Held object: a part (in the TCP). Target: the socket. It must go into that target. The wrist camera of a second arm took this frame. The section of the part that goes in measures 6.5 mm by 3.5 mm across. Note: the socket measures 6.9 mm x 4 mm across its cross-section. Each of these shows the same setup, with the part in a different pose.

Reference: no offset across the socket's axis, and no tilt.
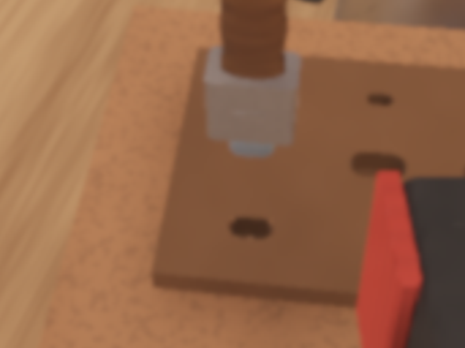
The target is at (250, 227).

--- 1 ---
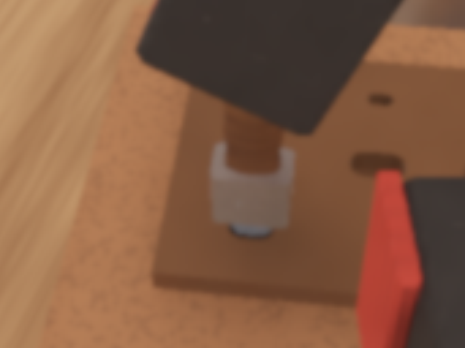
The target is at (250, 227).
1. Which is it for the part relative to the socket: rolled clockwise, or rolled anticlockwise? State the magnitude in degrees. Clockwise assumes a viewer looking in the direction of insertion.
0°

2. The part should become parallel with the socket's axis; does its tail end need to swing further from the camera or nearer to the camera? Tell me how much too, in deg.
0°

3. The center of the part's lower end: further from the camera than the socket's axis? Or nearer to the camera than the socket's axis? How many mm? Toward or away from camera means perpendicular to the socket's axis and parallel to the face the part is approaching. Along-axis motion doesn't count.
further, 0.1 mm

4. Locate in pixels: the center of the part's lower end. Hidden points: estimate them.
(251, 226)

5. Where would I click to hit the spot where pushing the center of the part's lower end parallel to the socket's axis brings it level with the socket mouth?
(251, 226)

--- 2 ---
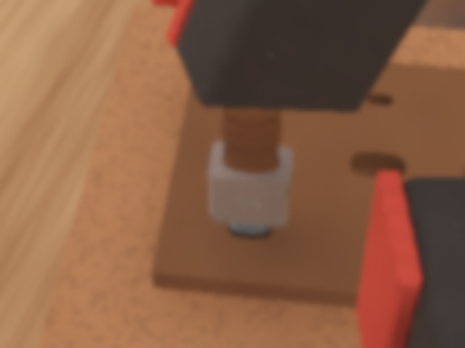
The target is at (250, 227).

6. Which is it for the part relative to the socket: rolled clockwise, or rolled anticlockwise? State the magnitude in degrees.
0°

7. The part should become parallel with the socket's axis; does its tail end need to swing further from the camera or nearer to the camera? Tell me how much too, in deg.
0°

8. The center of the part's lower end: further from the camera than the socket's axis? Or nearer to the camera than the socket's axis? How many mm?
further, 0.1 mm

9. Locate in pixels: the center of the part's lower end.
(249, 224)

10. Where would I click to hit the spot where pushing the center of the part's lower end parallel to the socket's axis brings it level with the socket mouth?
(249, 226)

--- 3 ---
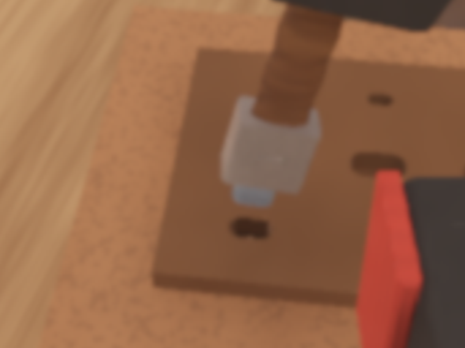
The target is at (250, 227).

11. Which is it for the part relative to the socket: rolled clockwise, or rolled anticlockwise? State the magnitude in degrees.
anticlockwise, 8°

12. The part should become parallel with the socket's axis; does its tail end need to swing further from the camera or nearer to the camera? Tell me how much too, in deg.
nearer, 12°

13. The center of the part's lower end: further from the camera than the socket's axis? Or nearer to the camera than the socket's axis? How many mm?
nearer, 0.1 mm

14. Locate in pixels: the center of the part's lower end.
(251, 198)

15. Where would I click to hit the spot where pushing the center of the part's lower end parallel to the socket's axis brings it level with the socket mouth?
(251, 227)

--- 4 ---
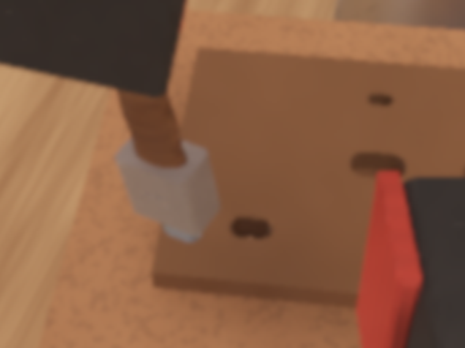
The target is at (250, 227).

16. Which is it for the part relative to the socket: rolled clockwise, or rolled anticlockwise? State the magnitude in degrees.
clockwise, 25°

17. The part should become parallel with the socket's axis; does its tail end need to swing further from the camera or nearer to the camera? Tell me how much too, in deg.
nearer, 6°

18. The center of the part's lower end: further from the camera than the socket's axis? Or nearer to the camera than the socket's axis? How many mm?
nearer, 6.3 mm

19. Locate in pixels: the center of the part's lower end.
(183, 230)

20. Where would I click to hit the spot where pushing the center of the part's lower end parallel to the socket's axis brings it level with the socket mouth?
(186, 263)

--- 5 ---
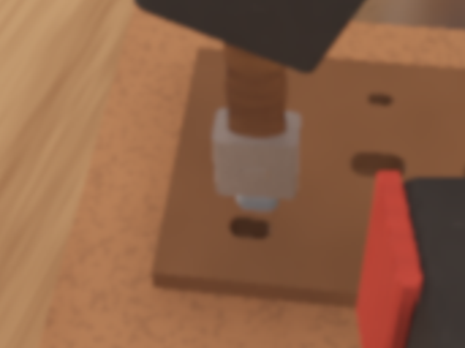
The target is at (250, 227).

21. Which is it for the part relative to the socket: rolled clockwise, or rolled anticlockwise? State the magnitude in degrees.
anticlockwise, 1°

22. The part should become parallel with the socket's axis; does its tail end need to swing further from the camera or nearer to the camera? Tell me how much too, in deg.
nearer, 4°

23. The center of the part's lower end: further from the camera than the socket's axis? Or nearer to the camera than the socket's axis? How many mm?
nearer, 0.8 mm

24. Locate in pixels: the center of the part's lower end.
(258, 201)

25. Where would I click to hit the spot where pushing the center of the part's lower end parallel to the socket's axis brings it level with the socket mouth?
(257, 231)

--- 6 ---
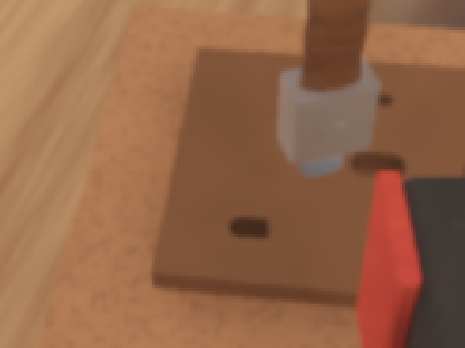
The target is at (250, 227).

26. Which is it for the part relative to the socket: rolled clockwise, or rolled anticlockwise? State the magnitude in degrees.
anticlockwise, 24°

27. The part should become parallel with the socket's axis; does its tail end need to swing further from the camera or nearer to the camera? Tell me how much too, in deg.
nearer, 6°

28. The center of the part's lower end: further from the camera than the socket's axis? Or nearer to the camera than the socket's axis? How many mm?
nearer, 1.1 mm

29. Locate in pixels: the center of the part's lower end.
(320, 166)

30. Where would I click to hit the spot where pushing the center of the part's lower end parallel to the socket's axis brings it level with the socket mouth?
(312, 236)

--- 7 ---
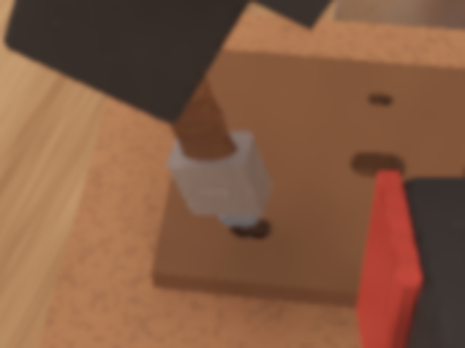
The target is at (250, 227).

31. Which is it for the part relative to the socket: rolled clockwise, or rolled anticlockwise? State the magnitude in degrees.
clockwise, 7°

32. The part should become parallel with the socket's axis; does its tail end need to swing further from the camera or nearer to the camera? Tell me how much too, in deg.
nearer, 3°

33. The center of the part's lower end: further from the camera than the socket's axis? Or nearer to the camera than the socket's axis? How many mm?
nearer, 1.5 mm

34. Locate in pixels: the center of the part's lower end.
(240, 217)

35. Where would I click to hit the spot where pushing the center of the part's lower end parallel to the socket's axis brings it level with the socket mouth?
(240, 234)
